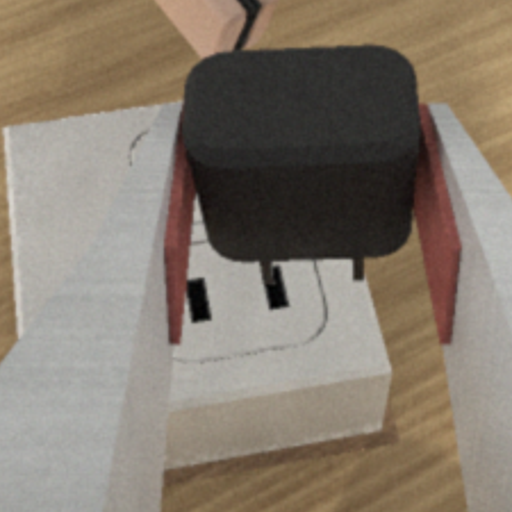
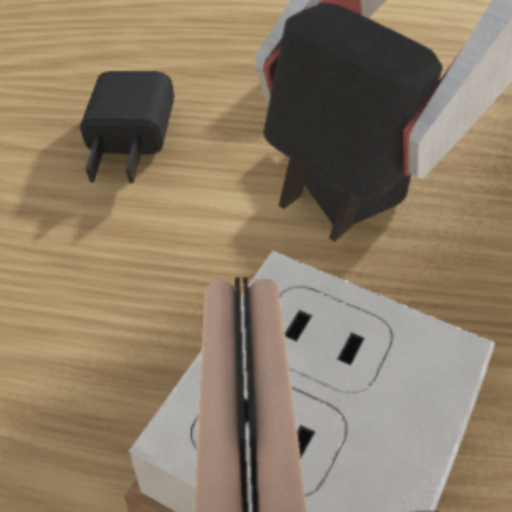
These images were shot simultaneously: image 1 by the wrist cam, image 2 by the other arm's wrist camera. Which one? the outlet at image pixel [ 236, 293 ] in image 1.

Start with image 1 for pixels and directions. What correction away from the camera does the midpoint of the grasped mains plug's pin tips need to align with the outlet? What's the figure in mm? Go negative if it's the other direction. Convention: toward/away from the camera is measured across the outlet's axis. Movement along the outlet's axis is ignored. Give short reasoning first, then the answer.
Image 1: leading end at (312, 263), outlet at (236, 293)
Image 2: leading end at (314, 217), outlet at (324, 337)
Let g be the gap along the axis, d the offset away from image 1's camera, and s the offset to the right in image 1
s ≈ 11.6 mm
In image 1 it looks 3.7 mm out along the axis: 0.5 g + 0.86 d - 0.05 s = 3.7
In image 2 it looks 23.2 mm out along the axis: 0.59 g - 0.73 d + 0.35 s = 23.2
Solving: g = 22.4 mm, d = -8.1 mm
So: 8.1

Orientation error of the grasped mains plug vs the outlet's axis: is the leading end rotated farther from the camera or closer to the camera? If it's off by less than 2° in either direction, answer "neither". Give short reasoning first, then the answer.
Leading end at (312, 263)
30 mm back along its center line: (304, 153)
If it were straight, that would be at (320, 134)
The difference has a component of 18.1 px closer to the camera
At about 6.53 px/mm, that's 18.1 / 6.53 = 2.8 mm
Its rear end leans asin(2.8 / 30) = 5° that way, so its leading end points farther from the camera
So: Farther

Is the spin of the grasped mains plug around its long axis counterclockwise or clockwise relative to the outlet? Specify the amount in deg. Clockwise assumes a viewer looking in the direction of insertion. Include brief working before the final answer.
Across its leading end, its midline runs from (263, 265) to (362, 262)
Matched to the outlet, that would run from (264, 274) to (361, 253)
So it's rolled about 11° clockwise
So: Clockwise, 11°

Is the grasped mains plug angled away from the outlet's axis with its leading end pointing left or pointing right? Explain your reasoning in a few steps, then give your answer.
Leading end at (312, 263)
30 mm back along its center line: (304, 153)
If it were straight, that would be at (320, 134)
The difference has a component of 16.8 px left
At about 8.26 px/mm, that's 16.8 / 8.26 = 2.0 mm
Its rear end leans asin(2.0 / 30) = 4° that way, so its leading end points right
So: Right
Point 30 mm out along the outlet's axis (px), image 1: (231, 186)
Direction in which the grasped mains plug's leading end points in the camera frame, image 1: [0.07, 0.52, 0.85]
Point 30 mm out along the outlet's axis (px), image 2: (344, 241)
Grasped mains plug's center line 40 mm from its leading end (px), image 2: (363, 44)
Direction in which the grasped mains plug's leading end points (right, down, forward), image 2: [-0.15, 0.71, 0.69]
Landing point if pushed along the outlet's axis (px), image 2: (303, 287)
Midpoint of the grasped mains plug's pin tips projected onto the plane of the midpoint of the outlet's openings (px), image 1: (308, 338)

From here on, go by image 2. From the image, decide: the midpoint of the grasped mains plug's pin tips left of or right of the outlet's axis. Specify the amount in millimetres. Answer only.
Left, 6.5 mm
